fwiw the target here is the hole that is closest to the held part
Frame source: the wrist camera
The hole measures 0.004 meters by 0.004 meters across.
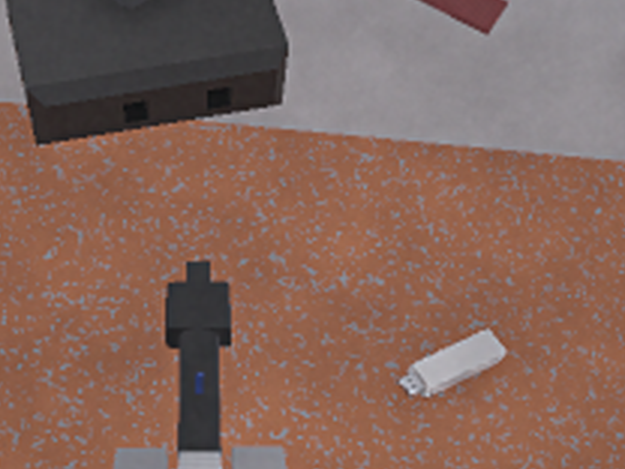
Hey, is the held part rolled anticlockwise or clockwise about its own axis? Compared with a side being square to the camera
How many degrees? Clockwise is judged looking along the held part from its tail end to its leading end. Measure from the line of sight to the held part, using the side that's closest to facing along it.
Can't tell exactly from this view: somewhere between 14° clockwise and 29° anticlockwise. I'd look again from closer, or from another side.
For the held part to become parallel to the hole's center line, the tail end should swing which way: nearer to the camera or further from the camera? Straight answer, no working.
further
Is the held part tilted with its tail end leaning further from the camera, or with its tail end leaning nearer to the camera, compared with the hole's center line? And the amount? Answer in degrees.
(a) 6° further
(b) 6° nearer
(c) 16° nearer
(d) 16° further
c
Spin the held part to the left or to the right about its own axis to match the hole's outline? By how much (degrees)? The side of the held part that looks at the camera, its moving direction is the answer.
Can't tell exactly from this view: somewhere between 5° left and 38° right. I'd look again from closer, or from another side.
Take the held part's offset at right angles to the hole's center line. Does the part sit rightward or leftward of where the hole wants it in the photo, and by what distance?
Rightward, 2.7 mm
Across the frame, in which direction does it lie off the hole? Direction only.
right
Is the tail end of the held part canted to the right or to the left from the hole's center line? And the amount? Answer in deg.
left, 10°
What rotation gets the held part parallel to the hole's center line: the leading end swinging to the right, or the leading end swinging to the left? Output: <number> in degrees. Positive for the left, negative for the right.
+10
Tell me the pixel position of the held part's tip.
(197, 269)
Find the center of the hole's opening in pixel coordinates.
(136, 111)
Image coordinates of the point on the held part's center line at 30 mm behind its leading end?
(199, 423)
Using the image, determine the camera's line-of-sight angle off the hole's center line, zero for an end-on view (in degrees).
47°
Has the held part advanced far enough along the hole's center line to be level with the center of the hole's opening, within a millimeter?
no
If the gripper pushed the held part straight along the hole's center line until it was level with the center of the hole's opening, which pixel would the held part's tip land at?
(154, 112)
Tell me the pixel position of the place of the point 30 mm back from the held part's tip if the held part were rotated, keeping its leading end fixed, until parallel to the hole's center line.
(247, 448)
